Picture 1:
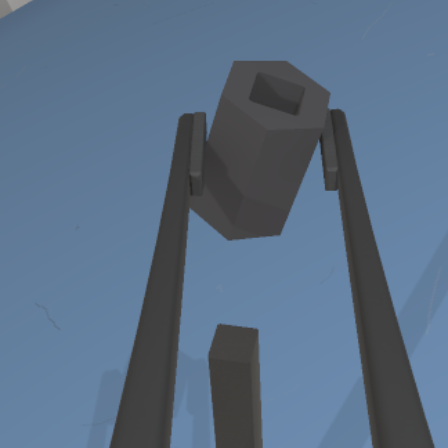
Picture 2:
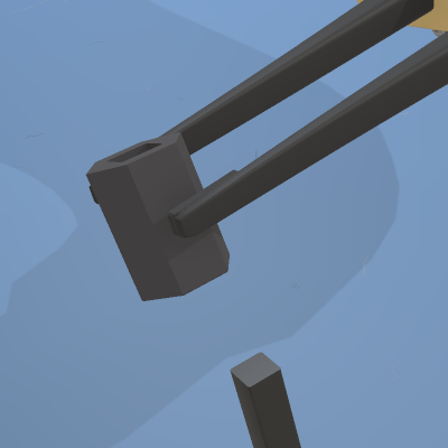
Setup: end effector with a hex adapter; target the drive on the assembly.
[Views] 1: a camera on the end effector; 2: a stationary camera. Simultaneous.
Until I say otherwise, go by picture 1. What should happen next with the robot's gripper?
Swing the hex adapter's tail end 16° left and 5° away from the camera, pivoting on its leading end. Move the hex adapter 3 mm left and 9 mm towards the camera. Then slide it straight on.
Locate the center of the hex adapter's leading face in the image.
[239, 202]
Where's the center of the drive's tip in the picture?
[233, 342]
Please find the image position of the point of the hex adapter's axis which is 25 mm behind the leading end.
[270, 113]
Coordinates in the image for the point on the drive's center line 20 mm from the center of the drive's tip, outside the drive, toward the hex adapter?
[229, 278]
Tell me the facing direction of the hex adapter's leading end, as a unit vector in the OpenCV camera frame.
[-0.29, 0.78, 0.56]
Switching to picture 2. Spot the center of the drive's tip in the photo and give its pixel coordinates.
[255, 369]
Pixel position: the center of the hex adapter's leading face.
[187, 278]
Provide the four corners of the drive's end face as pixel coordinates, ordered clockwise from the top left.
[229, 369], [260, 351], [281, 368], [248, 387]
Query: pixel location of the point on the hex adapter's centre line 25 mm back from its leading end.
[143, 174]
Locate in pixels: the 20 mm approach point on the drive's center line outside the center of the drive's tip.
[236, 304]
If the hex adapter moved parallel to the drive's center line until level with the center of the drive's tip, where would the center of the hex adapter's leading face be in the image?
[221, 387]
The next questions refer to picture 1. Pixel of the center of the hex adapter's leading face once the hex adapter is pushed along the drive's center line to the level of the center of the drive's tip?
[244, 310]
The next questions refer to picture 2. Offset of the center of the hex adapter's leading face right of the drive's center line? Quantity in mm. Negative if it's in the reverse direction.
-9
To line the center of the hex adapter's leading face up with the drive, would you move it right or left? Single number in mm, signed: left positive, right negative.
-9
